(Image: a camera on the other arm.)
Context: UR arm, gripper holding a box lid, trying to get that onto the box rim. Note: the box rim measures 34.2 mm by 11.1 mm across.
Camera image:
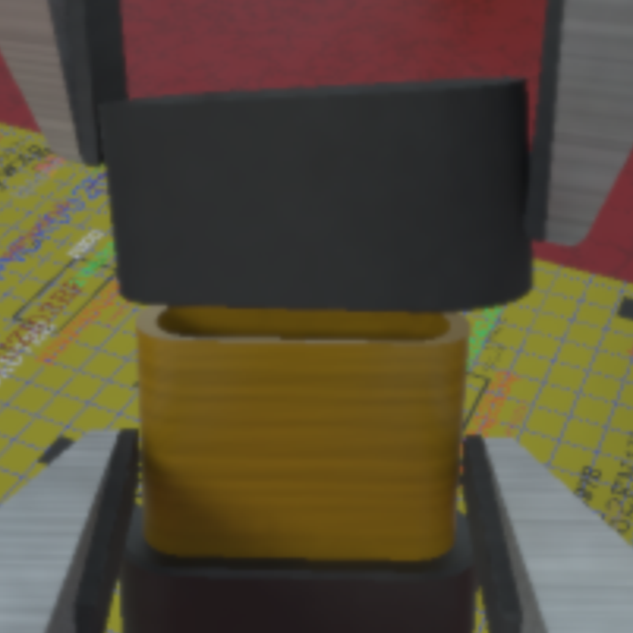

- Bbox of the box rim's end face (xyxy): [136, 299, 470, 344]
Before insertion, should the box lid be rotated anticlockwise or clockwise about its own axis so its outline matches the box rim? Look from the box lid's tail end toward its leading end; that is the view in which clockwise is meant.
Anticlockwise
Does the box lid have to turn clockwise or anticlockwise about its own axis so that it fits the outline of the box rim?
Anticlockwise
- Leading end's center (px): (317, 289)
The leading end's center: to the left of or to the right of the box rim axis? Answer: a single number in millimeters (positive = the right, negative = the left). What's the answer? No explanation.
1.3
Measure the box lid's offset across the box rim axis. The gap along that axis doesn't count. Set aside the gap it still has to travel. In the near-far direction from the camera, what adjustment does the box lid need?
Move it farther from the camera.
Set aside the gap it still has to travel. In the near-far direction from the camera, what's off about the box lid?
It's too near the camera.
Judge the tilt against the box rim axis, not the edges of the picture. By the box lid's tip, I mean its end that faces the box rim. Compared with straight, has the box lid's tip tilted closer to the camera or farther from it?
Closer to the camera.
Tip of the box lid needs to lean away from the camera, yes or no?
Yes
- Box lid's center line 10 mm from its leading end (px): (309, 177)
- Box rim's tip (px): (303, 320)
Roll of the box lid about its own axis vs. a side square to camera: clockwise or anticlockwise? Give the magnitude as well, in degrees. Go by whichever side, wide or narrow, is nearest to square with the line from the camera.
22° clockwise
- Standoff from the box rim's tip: 8.8 mm
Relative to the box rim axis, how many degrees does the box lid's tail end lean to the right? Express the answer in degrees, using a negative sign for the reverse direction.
-5
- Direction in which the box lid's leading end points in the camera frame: [0.07, 0.97, 0.22]
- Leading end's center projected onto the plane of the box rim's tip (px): (315, 380)
